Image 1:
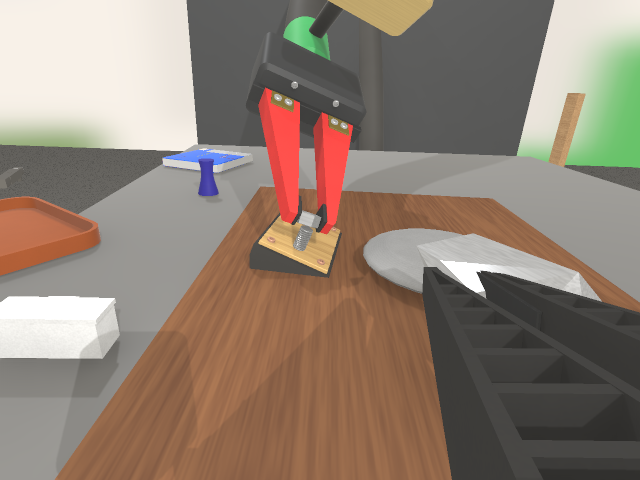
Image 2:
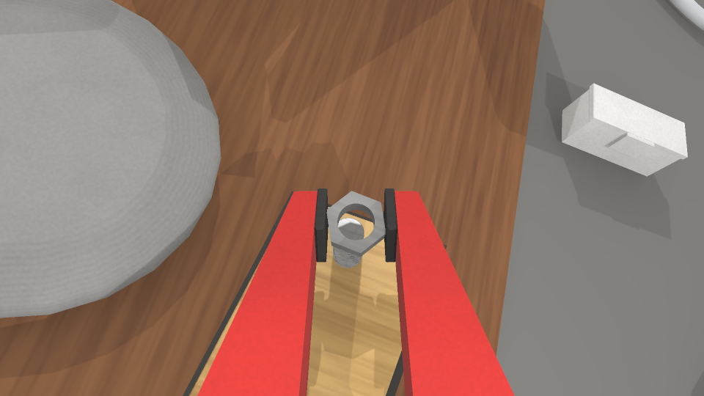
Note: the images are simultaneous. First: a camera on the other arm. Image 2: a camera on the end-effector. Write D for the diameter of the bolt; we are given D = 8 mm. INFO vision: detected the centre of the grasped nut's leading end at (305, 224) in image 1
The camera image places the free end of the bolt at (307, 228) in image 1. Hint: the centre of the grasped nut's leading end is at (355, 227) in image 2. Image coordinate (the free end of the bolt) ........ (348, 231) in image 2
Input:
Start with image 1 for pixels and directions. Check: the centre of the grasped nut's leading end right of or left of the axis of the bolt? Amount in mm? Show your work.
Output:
Leading end at (305, 224), bolt at (307, 228)
Gap along the axis ≈ 2.2 mm
Pushed straight on, it lands at (304, 227)
Its miss has a component of 2.9 px left
Scale that way ≈ 1.73 px/mm
Offset = 2.9 / 1.73 = 1.7 mm
Final answer: left, 1.7 mm

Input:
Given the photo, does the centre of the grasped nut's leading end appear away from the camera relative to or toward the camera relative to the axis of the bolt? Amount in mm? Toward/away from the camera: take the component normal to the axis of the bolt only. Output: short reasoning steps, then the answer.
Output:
Image 1: leading end at (305, 224), bolt at (307, 228)
Image 2: leading end at (355, 227), bolt at (348, 231)
Let g be the gap along the axis, d the offset away from image 1's camera, and s the offset to the right in image 1
s ≈ -1.7 mm
In image 1 it looks 1.9 mm out along the axis: 0.92 g + 0.39 d = 1.9
In image 2 it looks 1.0 mm out along the axis: 0.47 g - 0.84 d + 0.27 s = 1.0
Solving: g = 2.3 mm, d = -0.5 mm
Final answer: toward, 0.5 mm

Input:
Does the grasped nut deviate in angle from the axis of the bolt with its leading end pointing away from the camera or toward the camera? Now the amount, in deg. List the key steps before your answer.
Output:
Leading end at (305, 224)
10 mm back along its center line: (311, 207)
If it were straight, that would be at (312, 209)
The difference has a component of 1.8 px away from the camera
At about 0.6 px/mm, that's 1.8 / 0.6 = 3.0 mm
Its back end leans asin(3.0 / 10) = 17° that way, so its leading end points toward the camera
Final answer: toward, 17°
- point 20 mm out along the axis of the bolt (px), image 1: (320, 198)
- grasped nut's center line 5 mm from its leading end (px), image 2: (356, 223)
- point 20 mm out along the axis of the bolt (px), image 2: (349, 187)
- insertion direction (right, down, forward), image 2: [-0.03, 0.52, 0.86]
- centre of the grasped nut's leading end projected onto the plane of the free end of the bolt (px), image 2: (355, 231)

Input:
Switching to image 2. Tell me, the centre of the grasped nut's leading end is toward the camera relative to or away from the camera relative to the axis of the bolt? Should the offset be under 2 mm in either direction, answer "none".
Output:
none
